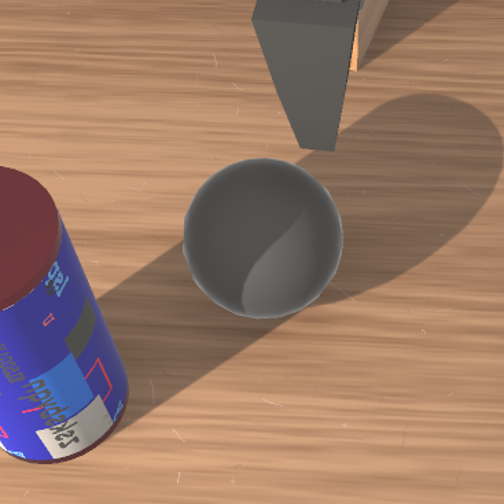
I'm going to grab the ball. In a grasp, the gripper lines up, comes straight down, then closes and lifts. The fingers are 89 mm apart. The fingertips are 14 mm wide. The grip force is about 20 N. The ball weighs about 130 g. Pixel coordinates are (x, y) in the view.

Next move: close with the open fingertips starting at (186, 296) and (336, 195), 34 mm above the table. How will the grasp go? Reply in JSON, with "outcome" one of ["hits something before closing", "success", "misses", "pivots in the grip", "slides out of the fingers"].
{"outcome": "success"}
